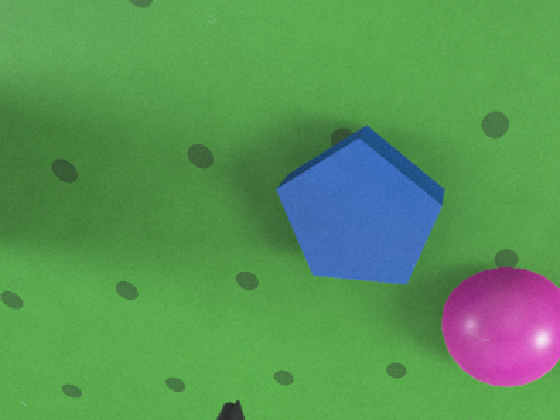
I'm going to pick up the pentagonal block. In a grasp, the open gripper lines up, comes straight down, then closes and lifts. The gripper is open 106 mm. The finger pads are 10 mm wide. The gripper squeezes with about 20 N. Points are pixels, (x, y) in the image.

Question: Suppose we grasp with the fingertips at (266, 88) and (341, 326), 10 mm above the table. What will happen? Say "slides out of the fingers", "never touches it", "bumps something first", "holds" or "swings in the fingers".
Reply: holds
